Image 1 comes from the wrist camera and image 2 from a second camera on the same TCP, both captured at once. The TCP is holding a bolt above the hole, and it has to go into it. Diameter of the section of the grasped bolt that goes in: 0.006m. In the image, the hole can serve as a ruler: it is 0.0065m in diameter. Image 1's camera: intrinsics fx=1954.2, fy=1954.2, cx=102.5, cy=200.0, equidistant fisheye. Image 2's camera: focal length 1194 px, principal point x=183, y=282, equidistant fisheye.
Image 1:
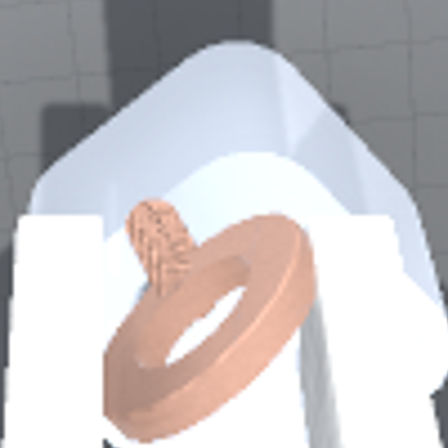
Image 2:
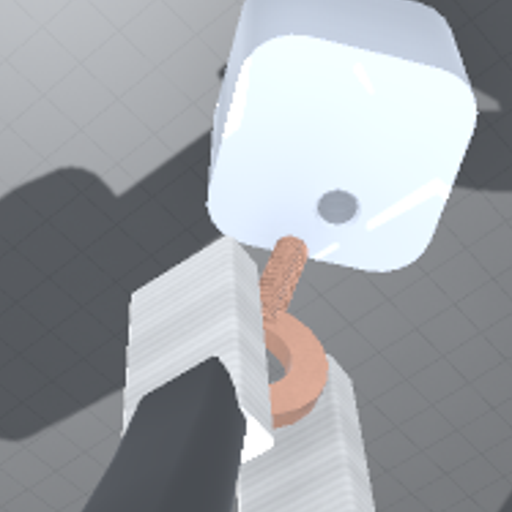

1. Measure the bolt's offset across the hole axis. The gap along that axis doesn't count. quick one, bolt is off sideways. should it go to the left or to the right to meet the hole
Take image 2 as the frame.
to the right

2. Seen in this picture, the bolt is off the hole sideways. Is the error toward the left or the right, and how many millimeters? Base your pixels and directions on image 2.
Toward the left, 8.1 mm

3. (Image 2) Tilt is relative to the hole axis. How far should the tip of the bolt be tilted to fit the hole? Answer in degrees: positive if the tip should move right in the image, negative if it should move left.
-14°

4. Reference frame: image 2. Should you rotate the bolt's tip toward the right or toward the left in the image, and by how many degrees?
Toward the left, 14°

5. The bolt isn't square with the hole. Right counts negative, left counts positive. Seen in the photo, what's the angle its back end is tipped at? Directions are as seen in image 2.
14°

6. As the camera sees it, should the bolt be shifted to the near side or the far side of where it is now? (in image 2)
the near side

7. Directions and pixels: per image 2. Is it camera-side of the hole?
No.
